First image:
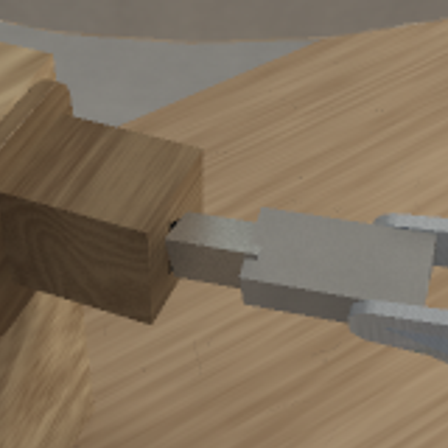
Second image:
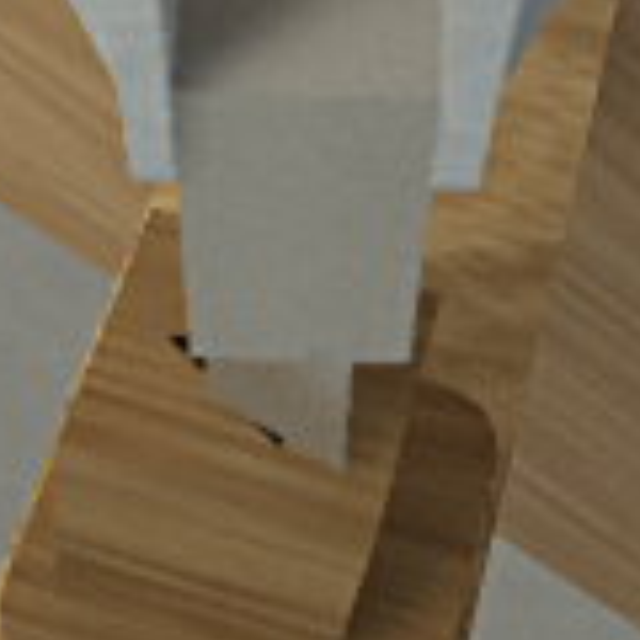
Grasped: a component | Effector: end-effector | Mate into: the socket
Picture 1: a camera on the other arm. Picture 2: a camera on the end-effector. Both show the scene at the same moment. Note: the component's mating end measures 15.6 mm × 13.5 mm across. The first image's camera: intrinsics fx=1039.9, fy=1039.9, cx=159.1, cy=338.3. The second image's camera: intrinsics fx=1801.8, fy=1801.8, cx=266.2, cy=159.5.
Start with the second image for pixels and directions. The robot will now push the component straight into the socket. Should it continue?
Not yet. Swing the component's tail end 5 degrees to the right and 3 degrees away from the viewer, pivoting on its tip. Twist it 14 degrees clockwise, as seen from its tail end. Move the component 4.7 mm to the left and 3.7 mm away from the viewer. Then push it straight in.
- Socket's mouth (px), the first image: (177, 237)
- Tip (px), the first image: (174, 242)
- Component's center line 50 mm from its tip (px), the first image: (392, 279)
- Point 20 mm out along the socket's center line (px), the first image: (256, 259)
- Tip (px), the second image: (298, 399)
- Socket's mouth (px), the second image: (257, 365)
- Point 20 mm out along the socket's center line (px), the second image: (277, 257)
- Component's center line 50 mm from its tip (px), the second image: (306, 96)
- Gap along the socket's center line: 1.5 mm
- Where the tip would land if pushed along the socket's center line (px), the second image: (296, 407)
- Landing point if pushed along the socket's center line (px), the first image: (168, 240)

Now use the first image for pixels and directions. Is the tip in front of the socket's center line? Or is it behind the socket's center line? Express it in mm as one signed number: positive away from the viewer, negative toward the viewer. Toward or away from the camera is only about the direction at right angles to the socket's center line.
-5.8

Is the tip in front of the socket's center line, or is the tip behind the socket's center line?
In front
